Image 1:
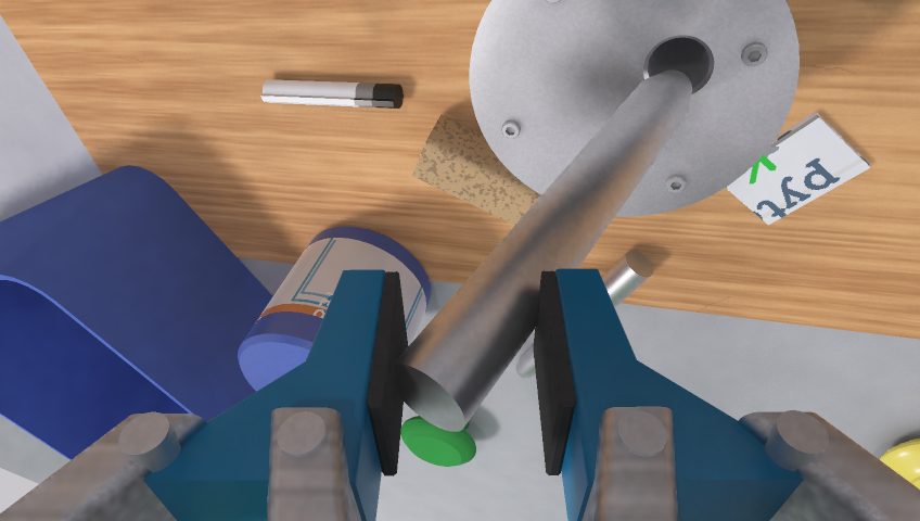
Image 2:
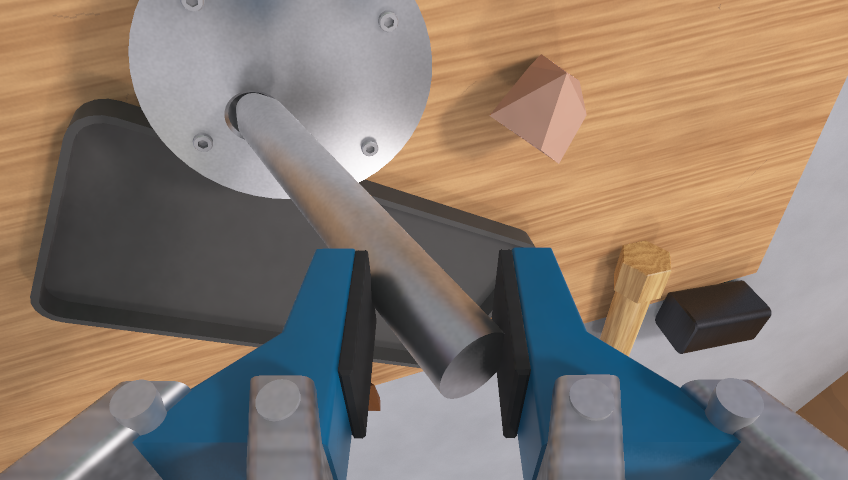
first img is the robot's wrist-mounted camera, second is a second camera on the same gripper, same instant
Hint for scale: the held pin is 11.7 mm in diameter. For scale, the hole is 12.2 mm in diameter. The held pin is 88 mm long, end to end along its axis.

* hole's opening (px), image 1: (677, 67)
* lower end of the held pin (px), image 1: (672, 88)
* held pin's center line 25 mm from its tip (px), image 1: (625, 146)
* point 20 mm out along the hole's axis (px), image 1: (677, 116)
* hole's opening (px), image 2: (254, 116)
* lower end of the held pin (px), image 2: (253, 109)
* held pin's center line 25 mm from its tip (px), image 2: (293, 156)
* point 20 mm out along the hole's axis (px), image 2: (256, 161)
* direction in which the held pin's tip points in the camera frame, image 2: [-0.55, -0.54, 0.64]
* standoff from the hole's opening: 2.6 mm
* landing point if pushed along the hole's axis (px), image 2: (252, 104)
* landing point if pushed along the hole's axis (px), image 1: (672, 82)
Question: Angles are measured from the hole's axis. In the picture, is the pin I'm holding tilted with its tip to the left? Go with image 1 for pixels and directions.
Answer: No
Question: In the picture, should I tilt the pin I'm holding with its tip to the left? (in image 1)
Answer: Yes
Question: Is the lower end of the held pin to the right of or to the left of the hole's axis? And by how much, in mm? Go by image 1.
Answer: 1.0 mm left
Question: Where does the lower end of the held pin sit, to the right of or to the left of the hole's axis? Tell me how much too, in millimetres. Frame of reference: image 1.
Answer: 1.0 mm left
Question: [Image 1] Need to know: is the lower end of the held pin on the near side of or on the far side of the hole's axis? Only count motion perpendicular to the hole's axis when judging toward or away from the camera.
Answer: far side
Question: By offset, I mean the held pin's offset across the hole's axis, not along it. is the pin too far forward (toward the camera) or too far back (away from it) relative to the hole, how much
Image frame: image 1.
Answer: too far back, 3.2 mm
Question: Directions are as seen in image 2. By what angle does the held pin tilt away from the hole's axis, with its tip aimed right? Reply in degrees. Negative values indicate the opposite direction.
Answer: -18
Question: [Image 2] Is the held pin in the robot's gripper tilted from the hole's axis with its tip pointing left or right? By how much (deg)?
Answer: 18° left
